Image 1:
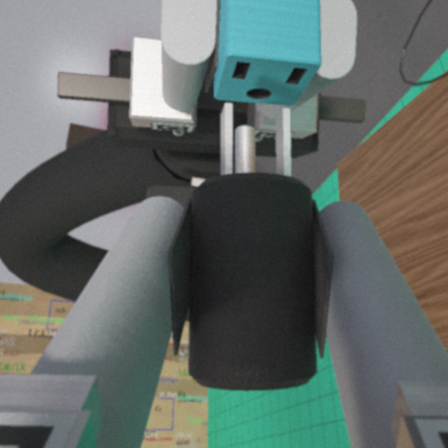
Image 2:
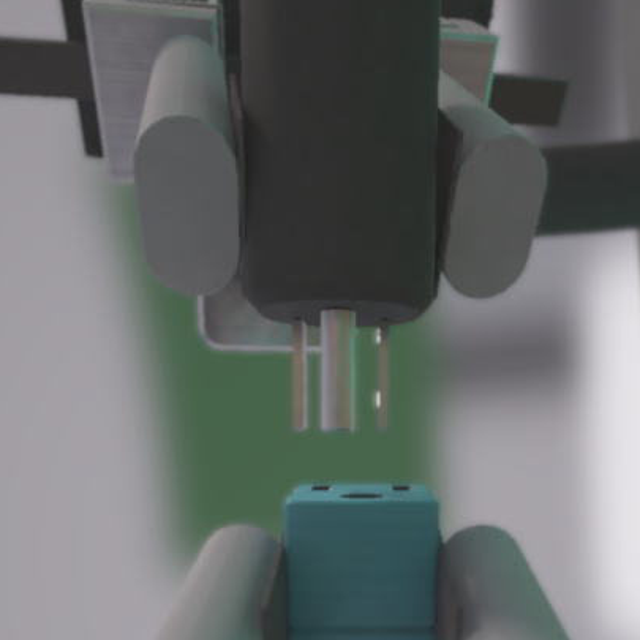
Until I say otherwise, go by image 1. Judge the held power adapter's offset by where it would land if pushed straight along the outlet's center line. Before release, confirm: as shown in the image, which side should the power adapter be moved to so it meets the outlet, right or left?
Right
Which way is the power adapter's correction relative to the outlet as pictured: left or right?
Right
